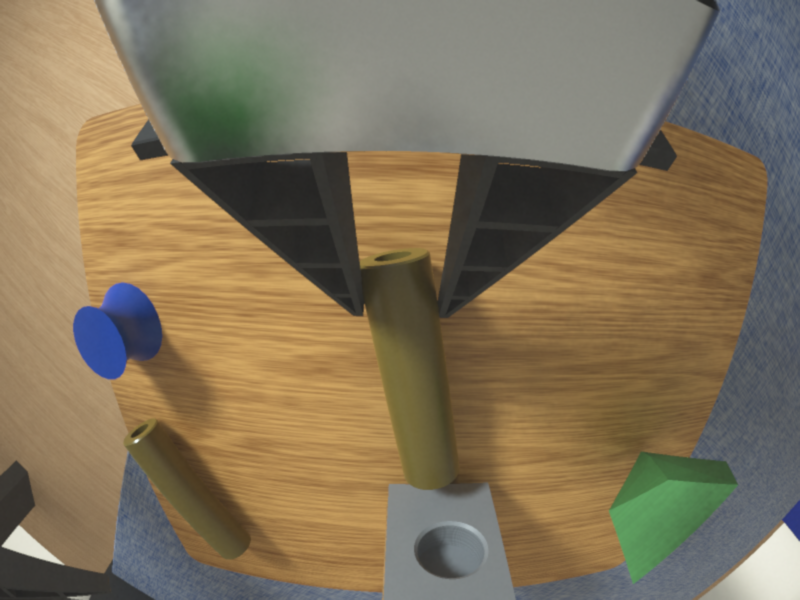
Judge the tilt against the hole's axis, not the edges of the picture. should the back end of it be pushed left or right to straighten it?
right
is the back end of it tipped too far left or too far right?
left
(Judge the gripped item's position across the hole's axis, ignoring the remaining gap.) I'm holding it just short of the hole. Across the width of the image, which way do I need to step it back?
To the right.
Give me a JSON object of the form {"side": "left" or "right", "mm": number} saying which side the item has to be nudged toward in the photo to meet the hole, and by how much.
{"side": "right", "mm": 16.9}
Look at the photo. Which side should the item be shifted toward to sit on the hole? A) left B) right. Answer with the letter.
B
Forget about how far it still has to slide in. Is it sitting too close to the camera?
No
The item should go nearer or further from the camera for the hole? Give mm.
Nearer, 36.9 mm.
